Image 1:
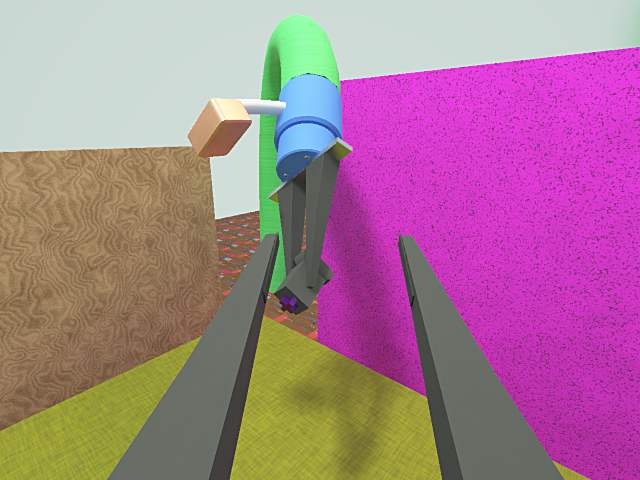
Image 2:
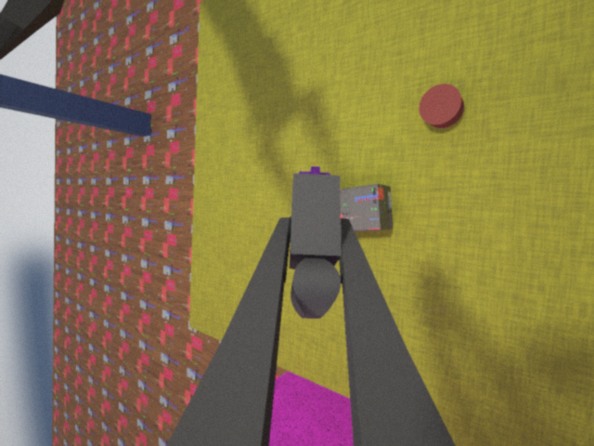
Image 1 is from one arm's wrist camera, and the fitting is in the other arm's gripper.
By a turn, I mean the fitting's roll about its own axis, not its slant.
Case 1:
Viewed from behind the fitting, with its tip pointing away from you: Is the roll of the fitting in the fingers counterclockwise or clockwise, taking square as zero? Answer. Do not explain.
Clockwise
